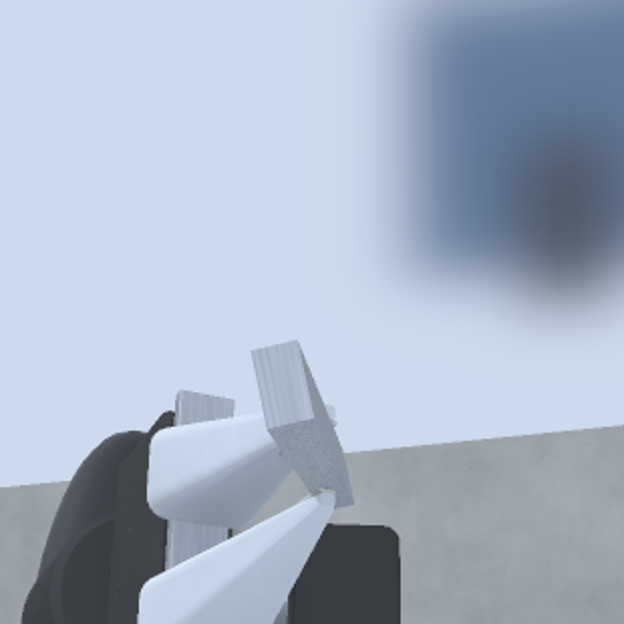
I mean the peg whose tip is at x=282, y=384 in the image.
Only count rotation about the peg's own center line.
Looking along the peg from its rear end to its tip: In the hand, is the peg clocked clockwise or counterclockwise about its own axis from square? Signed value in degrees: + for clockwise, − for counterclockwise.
11.5
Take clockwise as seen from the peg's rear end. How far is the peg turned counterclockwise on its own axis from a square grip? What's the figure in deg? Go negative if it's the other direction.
-11.5
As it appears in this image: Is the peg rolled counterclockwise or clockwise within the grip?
Counterclockwise
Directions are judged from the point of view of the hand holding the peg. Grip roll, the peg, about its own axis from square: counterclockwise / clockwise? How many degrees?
Clockwise, 11.5 degrees
